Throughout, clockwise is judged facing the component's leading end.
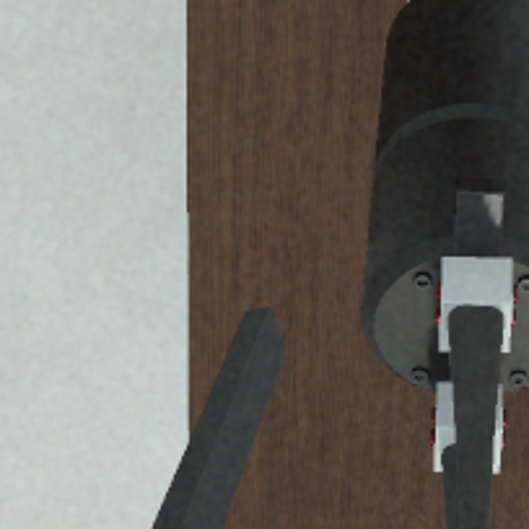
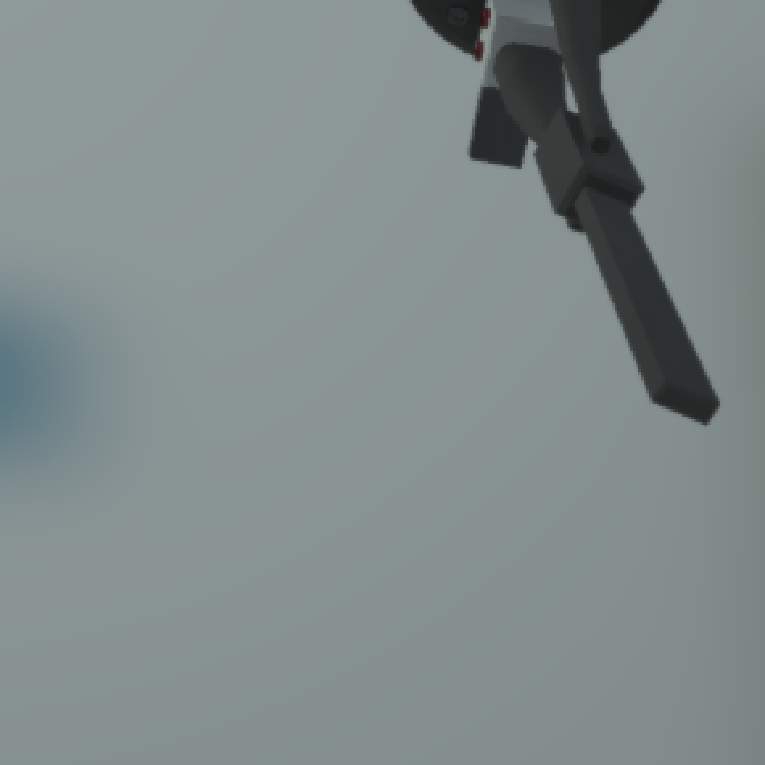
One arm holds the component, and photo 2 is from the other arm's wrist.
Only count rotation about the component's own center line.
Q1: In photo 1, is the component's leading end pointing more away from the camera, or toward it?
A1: Away
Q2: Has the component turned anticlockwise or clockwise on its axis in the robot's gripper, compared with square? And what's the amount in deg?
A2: Clockwise, 16 deg
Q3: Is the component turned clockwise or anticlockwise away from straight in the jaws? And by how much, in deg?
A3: Clockwise, 16 deg
